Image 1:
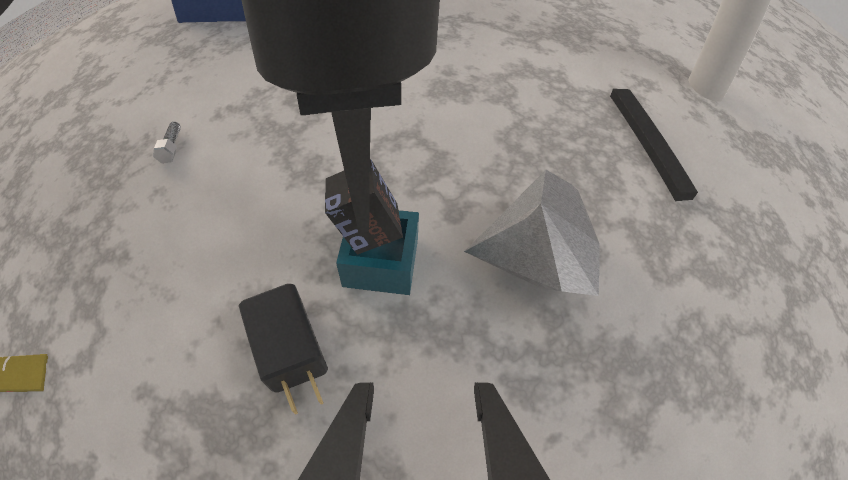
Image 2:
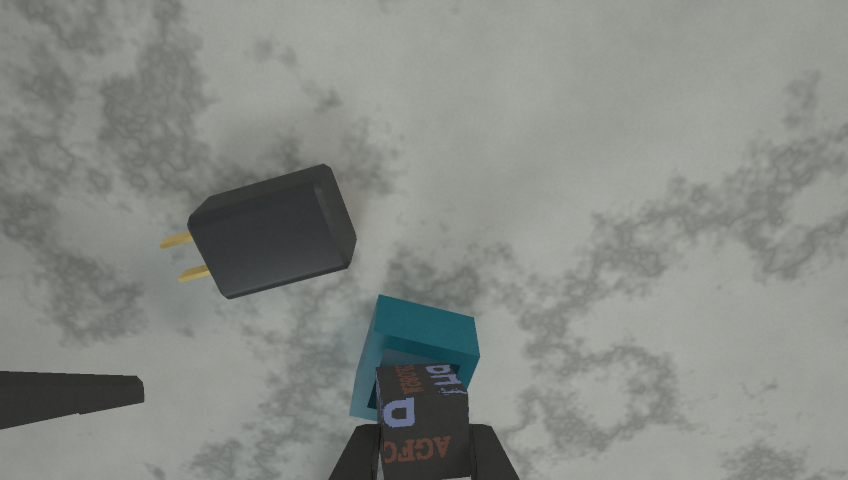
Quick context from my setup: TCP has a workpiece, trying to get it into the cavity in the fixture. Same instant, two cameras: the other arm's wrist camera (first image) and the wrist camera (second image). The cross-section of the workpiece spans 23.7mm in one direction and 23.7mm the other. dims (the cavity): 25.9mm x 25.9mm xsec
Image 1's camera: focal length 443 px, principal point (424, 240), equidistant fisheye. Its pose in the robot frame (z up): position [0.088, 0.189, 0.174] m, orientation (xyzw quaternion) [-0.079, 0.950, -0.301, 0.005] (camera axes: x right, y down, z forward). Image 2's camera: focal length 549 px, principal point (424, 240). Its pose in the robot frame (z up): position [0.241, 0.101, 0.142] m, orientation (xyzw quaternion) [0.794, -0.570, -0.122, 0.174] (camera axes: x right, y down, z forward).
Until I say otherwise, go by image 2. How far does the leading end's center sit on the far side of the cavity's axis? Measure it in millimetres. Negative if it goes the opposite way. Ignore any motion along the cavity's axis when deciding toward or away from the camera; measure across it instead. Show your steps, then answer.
Image 2: leading end at (412, 400), cavity at (412, 386)
Image 1: leading end at (377, 228), cavity at (379, 236)
Let g be the gap along the axis, d the offset away from image 2's camera, and s the offset to the right in image 2
s ≈ 0.1 mm
In image 2 it looks 4.2 mm out along the axis: 0.64 g + 0.77 d = 4.2
In image 1 it looks -0.3 mm across the axis (right is positive): 1.0 d - 0.03 s = -0.3
Solving: g = 6.9 mm, d = -0.3 mm
Final answer: -0.3
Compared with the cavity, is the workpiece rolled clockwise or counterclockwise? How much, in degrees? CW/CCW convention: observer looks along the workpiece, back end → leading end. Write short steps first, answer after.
Across its leading end, its midline runs from (376, 402) to (448, 397)
Matched to the cavity, that would run from (377, 393) to (447, 407)
So it's rolled about 16° counterclockwise
Final answer: 16° counterclockwise
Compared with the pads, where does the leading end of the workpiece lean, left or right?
left
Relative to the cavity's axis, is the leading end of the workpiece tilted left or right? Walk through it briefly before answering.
Leading end at (412, 400)
30 mm back along its center line: (426, 437)
If it were straight, that would be at (411, 473)
The difference has a component of 14.3 px right
At about 3.61 px/mm, that's 14.3 / 3.61 = 4.0 mm
Its back end leans asin(4.0 / 30) = 8° that way, so its leading end points left
Final answer: left
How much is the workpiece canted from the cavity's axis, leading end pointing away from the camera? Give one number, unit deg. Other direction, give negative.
+22
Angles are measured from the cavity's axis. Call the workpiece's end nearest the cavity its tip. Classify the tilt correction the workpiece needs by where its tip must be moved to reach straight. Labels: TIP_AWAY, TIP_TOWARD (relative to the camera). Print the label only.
TIP_TOWARD
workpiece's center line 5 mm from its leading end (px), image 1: (373, 222)
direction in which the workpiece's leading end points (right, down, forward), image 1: [0.35, 0.60, 0.72]
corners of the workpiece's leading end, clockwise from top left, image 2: (375, 367), (447, 362), (449, 432), (377, 438)
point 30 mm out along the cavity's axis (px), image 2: (411, 454)
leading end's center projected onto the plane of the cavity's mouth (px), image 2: (412, 386)
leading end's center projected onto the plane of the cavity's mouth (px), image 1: (378, 236)
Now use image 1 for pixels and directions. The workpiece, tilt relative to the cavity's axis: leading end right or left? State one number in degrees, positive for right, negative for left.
+22
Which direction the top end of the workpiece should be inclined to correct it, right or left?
It should be inclined to the right.
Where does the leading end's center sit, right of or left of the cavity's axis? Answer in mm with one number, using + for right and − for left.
-0.3
